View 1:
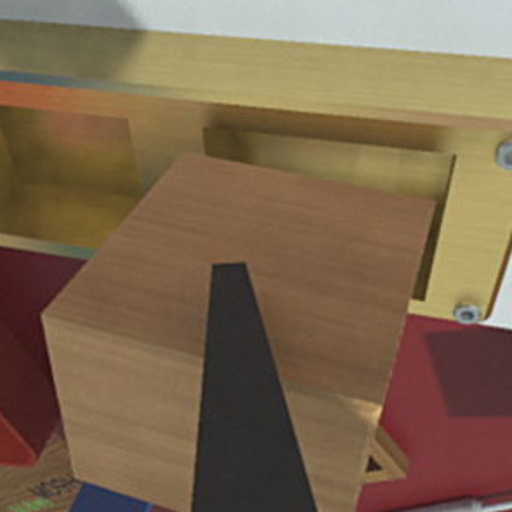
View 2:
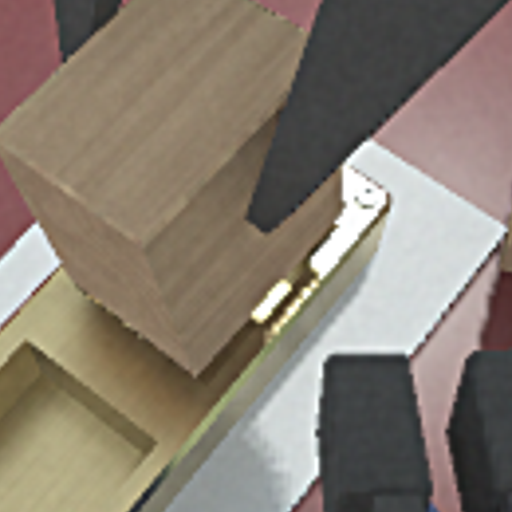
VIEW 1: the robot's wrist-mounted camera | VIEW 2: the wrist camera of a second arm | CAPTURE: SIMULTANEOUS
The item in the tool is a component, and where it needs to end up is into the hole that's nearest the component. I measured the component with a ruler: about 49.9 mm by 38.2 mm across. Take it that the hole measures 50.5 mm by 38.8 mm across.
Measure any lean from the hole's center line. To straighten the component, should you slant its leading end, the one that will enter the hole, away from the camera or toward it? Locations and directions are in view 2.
away
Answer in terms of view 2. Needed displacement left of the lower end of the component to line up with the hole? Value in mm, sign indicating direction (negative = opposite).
-0.4
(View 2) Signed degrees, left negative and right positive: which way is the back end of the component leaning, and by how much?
-8°
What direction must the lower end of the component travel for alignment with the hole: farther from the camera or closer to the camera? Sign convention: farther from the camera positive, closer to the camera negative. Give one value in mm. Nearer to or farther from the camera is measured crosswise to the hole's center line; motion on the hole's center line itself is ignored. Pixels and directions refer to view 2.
3.2
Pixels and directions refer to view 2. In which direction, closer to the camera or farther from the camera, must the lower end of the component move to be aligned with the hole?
Farther
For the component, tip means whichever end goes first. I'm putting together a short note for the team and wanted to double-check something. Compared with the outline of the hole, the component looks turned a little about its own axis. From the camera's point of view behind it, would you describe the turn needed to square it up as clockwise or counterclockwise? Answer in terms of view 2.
Counterclockwise
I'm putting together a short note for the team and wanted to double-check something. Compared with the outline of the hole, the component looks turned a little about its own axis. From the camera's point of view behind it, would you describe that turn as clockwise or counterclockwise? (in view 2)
Clockwise
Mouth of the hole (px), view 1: (320,219)
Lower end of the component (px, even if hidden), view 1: (296,256)
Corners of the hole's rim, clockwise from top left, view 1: (202,126), (456,154), (424,301), (216,268)
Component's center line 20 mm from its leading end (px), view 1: (268,312)
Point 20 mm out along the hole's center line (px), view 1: (299,281)
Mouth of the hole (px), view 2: (209,255)
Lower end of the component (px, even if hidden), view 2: (207,247)
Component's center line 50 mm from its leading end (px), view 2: (165,110)
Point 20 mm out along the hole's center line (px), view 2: (208,214)
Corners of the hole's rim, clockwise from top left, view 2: (211,138), (341,225), (206,385), (74,286)
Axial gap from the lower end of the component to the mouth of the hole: 10.8 mm
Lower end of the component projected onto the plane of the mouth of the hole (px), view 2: (207,268)
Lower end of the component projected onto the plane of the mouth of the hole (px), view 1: (307,224)
